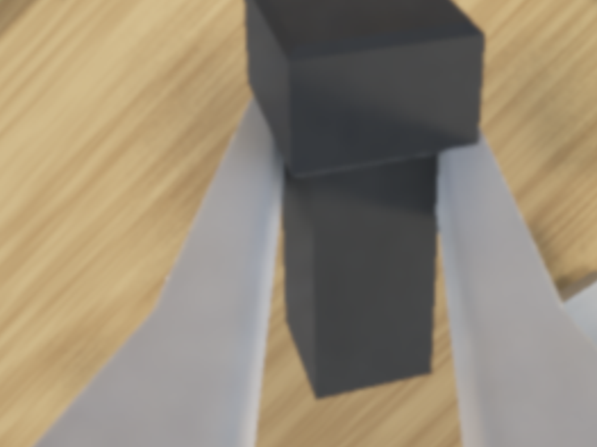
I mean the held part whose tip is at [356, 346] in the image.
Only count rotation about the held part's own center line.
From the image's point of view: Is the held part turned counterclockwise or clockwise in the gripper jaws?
Counterclockwise

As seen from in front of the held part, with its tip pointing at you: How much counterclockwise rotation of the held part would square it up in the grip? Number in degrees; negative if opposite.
18

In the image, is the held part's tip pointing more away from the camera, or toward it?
Away
